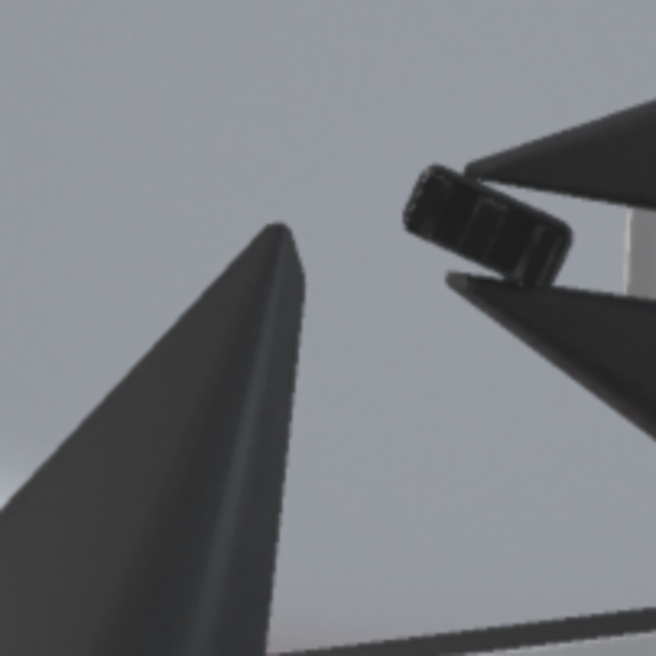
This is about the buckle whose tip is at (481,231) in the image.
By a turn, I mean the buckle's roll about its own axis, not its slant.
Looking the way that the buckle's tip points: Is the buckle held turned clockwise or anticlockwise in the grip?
Anticlockwise
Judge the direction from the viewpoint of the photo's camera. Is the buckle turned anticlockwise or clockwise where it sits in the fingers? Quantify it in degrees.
Clockwise, 15°
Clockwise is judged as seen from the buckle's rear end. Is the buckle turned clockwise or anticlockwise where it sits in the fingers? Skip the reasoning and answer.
Anticlockwise
